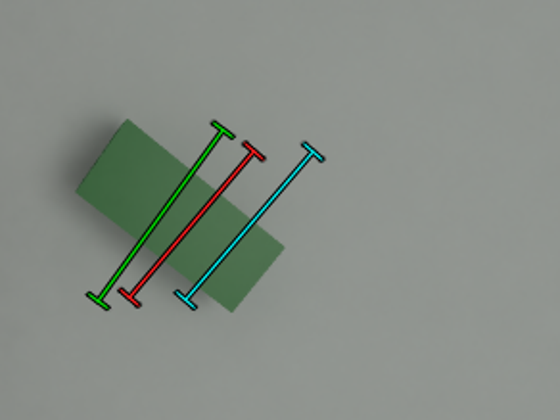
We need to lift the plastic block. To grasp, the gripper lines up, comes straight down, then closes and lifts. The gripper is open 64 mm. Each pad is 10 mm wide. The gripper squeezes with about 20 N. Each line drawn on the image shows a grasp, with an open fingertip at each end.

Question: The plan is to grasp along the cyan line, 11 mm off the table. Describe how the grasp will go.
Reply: It's held firmly, and lifts cleanly.
